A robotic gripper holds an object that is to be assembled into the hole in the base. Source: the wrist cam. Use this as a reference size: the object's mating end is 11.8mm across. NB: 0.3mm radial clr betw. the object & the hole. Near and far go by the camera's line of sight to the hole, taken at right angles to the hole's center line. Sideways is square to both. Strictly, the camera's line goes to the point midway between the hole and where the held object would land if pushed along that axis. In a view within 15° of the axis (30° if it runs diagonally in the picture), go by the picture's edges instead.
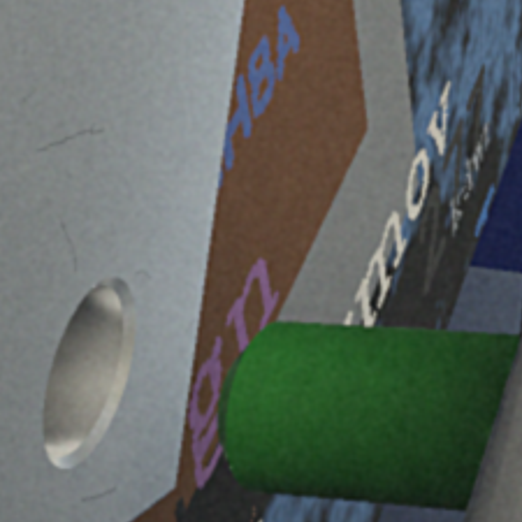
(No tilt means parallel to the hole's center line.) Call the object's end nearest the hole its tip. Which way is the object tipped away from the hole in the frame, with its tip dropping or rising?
dropping
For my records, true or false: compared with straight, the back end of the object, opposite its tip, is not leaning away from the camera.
True
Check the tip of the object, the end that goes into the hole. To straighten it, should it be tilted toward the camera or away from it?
Toward the camera
